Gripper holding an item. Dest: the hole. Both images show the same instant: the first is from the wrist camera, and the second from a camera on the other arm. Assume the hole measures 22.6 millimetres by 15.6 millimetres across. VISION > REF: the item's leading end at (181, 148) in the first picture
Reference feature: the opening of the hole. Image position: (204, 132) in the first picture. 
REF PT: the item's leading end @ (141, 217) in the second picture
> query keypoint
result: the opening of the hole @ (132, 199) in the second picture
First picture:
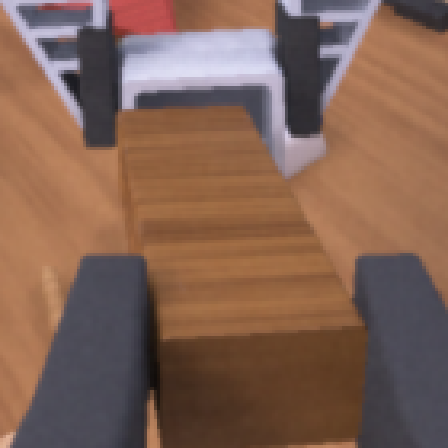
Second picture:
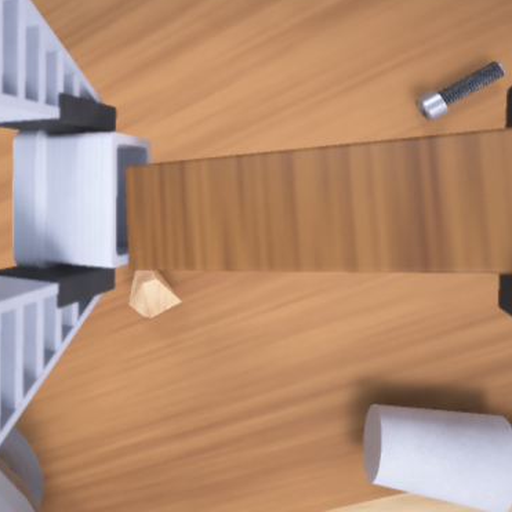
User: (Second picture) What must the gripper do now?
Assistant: Swing the item's rear end 4 deg toward the bottom of the picture, pivoting on its tip. Roll it 3 deg anticlockwise, as seen from its rear end. Shift the item 3.8 mm toward the top of the picture and 2.3 mm toward the viewer. Then slide it straight in.
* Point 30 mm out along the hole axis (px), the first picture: (215, 206)
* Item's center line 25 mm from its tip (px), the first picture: (200, 204)
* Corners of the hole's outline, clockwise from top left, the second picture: (116, 142), (147, 148), (147, 248), (115, 257)
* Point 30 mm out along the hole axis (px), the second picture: (280, 202)
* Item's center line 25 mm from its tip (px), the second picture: (260, 211)
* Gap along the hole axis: 1.2 mm
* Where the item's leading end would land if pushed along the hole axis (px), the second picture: (136, 217)
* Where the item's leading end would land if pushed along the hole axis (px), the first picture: (181, 145)
